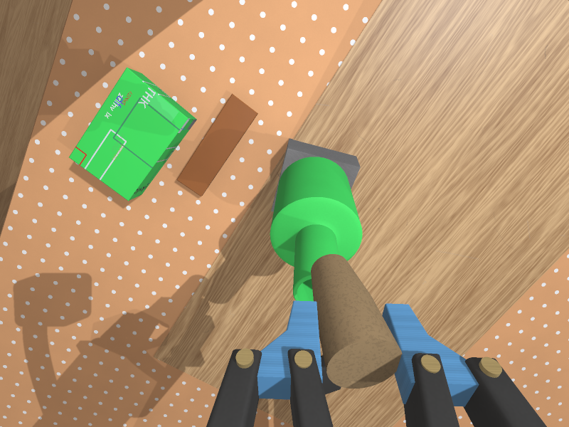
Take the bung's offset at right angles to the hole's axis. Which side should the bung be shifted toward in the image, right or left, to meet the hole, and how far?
Left, 6 mm

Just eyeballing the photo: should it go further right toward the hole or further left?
It should go further left.

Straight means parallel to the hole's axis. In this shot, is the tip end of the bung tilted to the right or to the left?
It's tilted to the left.

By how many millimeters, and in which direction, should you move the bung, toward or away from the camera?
28 mm away from the camera

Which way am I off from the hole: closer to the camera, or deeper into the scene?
Closer to the camera.

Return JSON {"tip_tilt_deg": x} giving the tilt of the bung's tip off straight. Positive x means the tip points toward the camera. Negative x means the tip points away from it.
{"tip_tilt_deg": -2.5}

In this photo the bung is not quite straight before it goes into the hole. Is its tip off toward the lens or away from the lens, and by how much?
Away from the lens, 2.5°

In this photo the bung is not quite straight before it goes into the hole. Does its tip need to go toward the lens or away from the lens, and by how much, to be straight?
Toward the lens, 2.5°
